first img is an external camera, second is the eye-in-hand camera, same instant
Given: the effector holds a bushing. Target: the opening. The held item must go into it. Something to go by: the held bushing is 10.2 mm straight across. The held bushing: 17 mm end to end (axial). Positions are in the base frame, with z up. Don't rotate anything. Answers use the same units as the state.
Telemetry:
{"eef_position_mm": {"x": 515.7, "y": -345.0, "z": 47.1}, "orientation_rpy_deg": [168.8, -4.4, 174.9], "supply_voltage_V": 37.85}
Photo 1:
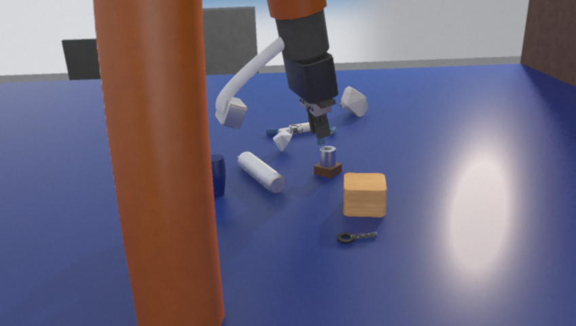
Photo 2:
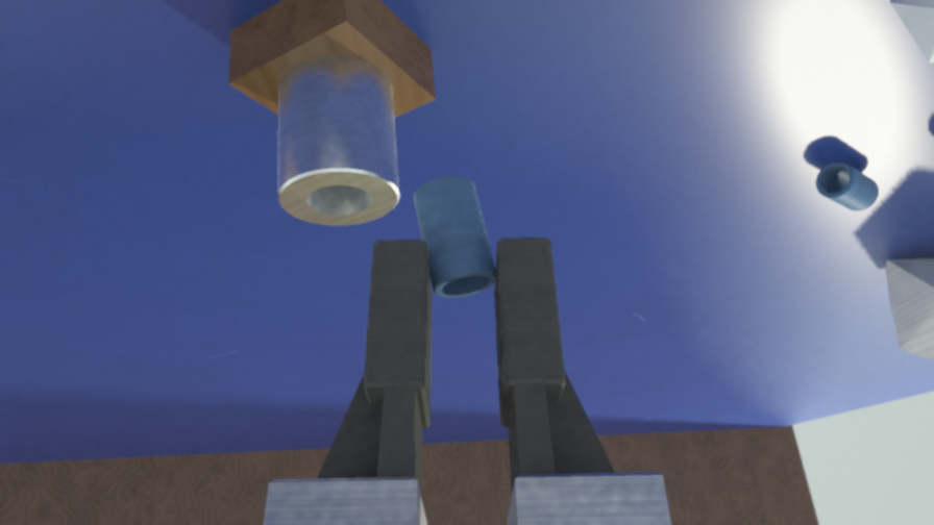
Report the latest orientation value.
[168.8, -4.4, 174.9]

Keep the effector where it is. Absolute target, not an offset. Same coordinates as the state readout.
{"x": 515.7, "y": -345.0, "z": 47.1}

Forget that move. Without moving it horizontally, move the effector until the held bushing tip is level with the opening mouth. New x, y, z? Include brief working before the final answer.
Now at {"x": 515.7, "y": -345.0, "z": 47.1}
Move by {"x": 0.0, "y": 0.0, "z": -0.7}
x: 515.7 + 0.0 = 515.7
y: -345.0 + 0.0 = -345.0
z: 47.1 - 0.7 = 46.4
Answer: {"x": 515.7, "y": -345.0, "z": 46.4}
